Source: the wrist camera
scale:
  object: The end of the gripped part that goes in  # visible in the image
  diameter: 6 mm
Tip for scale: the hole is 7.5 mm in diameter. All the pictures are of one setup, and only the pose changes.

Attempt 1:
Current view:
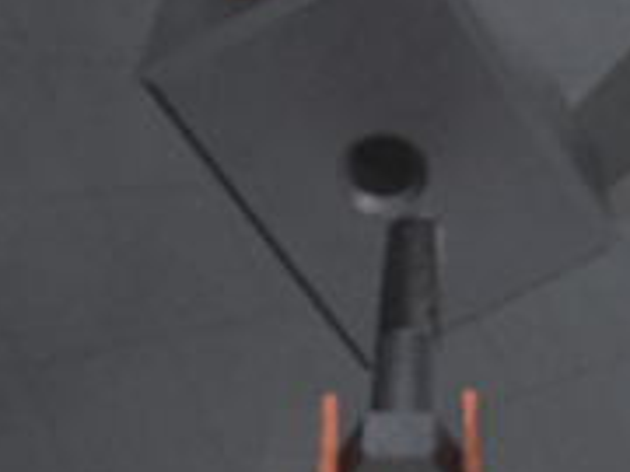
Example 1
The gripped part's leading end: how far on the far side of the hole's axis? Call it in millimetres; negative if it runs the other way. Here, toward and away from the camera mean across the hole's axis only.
1.9
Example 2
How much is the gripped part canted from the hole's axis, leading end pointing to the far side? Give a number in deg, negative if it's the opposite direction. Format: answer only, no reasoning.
-1
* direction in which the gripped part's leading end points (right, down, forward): [-0.02, -0.46, 0.89]

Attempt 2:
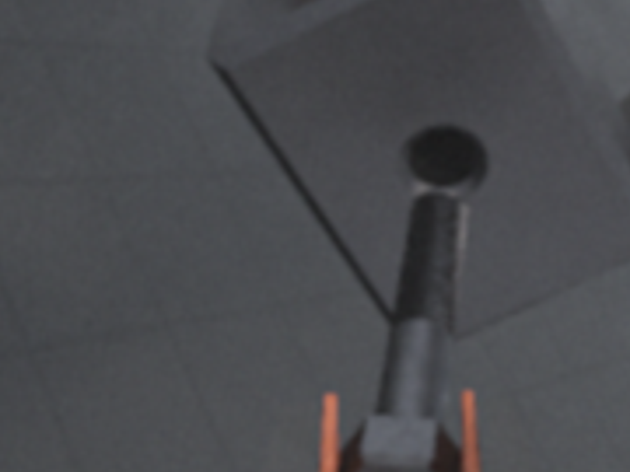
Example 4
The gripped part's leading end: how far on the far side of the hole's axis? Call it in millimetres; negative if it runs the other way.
-1.3
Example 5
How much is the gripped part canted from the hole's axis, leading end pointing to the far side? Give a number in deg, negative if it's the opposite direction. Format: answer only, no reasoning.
-6
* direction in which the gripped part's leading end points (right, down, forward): [0.06, -0.55, 0.84]

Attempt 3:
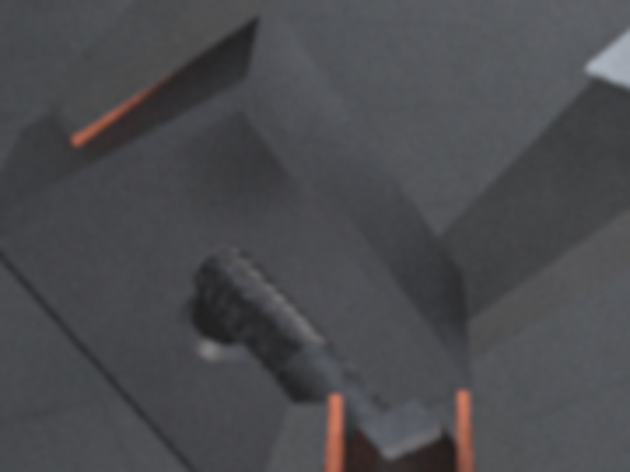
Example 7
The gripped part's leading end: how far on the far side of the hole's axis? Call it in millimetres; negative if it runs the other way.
-12.2
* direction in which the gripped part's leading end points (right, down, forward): [-0.57, -0.37, 0.73]
